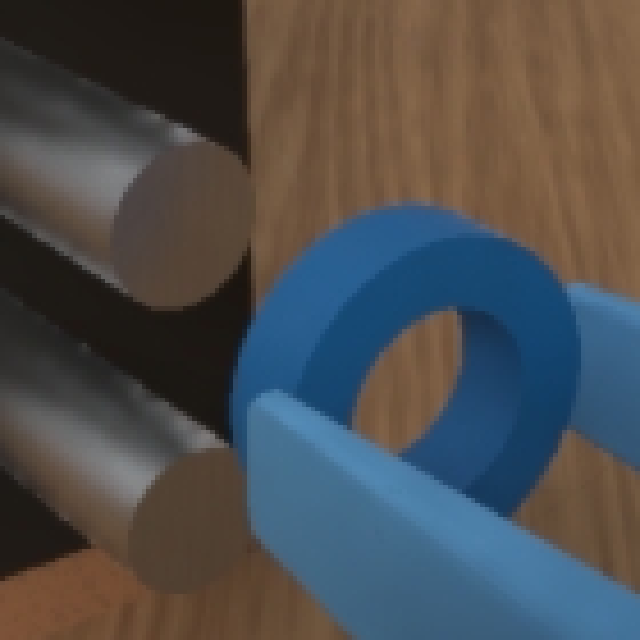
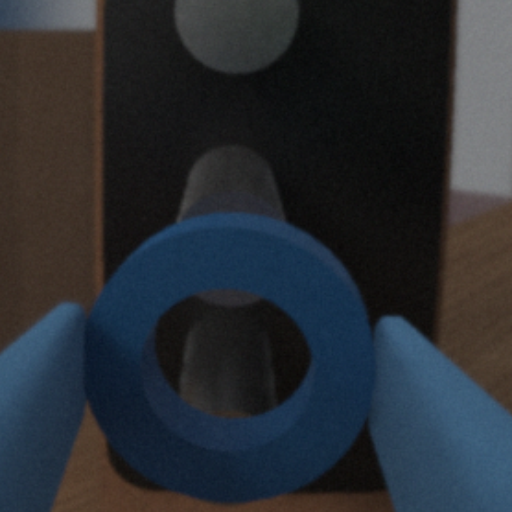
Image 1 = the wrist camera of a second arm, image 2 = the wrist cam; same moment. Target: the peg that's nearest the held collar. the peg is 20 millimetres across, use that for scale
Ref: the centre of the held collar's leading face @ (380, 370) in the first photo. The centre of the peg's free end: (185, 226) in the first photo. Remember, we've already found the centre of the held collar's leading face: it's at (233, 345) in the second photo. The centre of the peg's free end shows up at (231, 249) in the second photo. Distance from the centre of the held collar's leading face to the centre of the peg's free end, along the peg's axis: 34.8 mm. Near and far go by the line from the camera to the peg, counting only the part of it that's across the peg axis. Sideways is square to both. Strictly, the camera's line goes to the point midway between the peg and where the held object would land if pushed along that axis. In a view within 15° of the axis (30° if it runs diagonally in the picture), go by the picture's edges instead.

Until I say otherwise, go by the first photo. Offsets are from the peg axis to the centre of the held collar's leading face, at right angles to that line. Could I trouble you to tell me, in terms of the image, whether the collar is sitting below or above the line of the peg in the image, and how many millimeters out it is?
Below, 3 mm
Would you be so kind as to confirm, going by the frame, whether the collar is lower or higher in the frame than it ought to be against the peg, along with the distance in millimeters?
Lower, 3 mm
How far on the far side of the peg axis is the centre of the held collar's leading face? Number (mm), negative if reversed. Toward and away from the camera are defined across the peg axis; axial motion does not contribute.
3
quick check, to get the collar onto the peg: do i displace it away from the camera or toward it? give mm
toward the camera, 3 mm
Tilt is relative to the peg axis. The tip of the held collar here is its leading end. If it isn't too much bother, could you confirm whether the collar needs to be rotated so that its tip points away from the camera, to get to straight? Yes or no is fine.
No
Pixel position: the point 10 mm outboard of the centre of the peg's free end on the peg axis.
(236, 255)
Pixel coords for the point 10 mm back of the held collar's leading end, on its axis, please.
(437, 407)
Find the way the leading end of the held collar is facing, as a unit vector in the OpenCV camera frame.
[-0.40, -0.30, 0.86]
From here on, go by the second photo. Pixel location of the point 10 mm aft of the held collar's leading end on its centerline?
(226, 371)
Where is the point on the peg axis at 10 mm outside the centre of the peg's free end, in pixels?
(231, 265)
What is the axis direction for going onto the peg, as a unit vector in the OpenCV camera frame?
[0.00, -0.11, 0.99]
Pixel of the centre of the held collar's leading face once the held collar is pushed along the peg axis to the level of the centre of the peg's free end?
(232, 273)
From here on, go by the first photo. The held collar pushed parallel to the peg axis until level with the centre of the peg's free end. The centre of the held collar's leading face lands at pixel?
(188, 258)
